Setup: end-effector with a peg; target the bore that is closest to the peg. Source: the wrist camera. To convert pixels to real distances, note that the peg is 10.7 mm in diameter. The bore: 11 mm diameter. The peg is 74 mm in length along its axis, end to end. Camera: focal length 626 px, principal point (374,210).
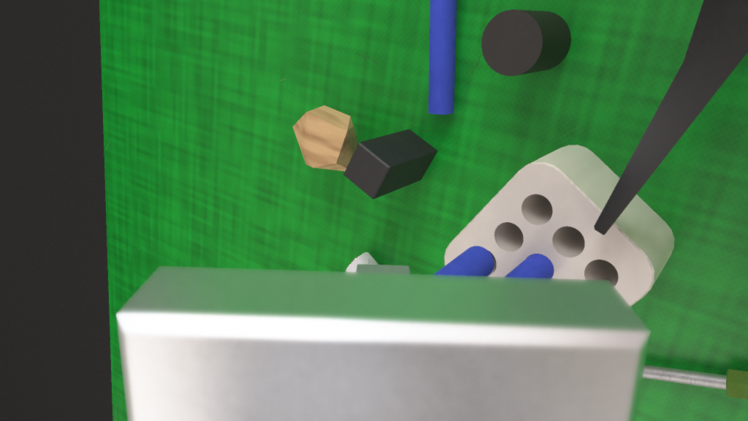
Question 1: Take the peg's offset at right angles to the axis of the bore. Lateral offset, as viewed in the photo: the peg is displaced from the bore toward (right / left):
Right
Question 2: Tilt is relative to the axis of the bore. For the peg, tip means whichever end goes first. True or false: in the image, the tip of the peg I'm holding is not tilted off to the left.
False
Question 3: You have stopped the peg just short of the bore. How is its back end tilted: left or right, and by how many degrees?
Right, 3.3°
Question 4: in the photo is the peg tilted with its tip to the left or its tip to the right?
left
